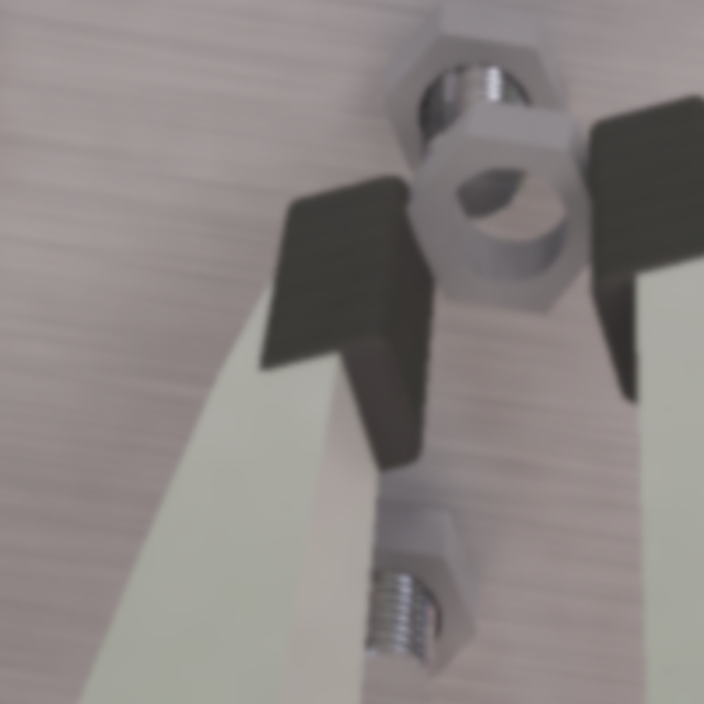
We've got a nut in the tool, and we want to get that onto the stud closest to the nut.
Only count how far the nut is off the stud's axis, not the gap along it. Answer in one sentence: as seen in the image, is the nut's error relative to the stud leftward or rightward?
Its error is rightward.

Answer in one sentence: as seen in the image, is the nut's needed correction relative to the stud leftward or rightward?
Its needed correction is leftward.

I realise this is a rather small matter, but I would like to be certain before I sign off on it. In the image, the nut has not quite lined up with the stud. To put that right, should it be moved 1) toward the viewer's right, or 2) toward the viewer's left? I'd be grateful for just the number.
2

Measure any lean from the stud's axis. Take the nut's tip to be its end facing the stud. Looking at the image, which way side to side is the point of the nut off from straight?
Right

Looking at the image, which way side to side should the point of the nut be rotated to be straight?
Left
